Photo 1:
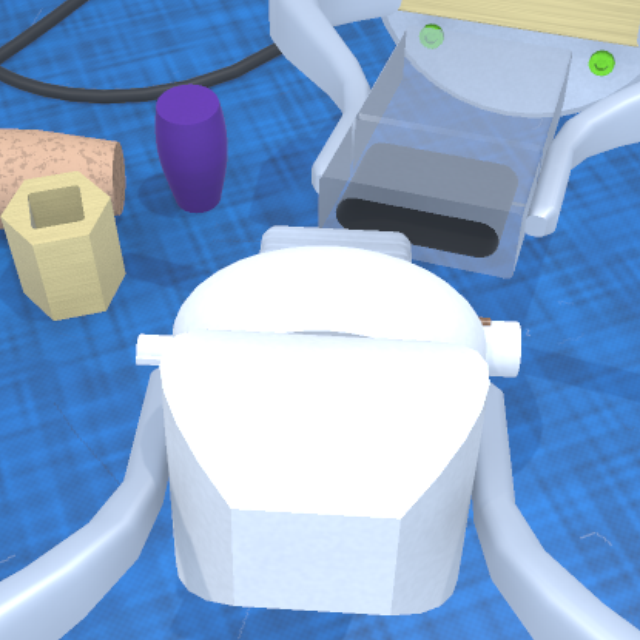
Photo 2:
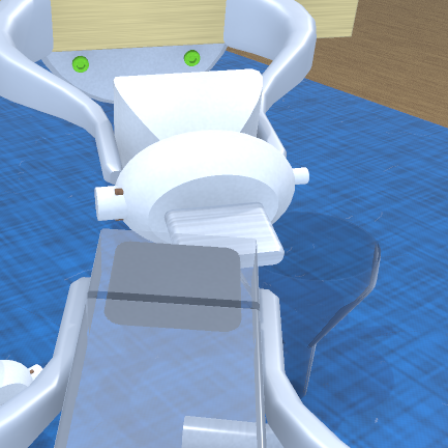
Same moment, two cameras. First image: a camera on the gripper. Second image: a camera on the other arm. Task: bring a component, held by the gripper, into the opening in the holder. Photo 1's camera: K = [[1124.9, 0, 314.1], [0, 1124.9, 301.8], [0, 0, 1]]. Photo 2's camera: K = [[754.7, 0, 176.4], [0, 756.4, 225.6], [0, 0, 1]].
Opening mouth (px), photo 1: (415, 227)
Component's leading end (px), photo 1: (336, 238)
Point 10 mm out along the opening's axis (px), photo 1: (396, 272)
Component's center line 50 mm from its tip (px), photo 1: (316, 533)
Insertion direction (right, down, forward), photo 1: [0.30, -0.60, 0.74]
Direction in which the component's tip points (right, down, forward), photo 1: [0.06, -0.62, 0.78]
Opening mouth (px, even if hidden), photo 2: (177, 256)
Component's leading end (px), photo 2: (233, 262)
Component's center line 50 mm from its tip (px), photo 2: (178, 118)
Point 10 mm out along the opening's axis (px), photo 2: (180, 222)
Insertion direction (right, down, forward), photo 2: [-0.05, 0.61, -0.79]
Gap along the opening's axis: 2.5 mm
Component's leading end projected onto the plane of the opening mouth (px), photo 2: (233, 271)
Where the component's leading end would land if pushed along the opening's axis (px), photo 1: (342, 228)
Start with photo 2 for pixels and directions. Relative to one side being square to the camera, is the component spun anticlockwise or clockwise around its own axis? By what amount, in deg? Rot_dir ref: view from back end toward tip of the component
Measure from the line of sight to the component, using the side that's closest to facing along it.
Anticlockwise, 21°
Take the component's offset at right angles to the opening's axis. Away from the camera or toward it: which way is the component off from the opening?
away
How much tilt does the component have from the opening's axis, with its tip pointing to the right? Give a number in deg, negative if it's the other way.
+14
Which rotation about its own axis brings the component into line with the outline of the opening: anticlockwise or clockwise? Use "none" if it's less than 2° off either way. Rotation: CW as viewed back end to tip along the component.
none
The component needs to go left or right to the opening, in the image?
Left
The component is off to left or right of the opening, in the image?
Right
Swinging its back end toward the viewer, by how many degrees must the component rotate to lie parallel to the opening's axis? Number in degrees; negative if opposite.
-1
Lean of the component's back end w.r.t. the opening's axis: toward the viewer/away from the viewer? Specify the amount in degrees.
Toward, 1°
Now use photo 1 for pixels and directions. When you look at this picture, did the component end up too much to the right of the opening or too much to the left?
left
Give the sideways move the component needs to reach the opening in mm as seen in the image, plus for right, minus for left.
+8.8 mm
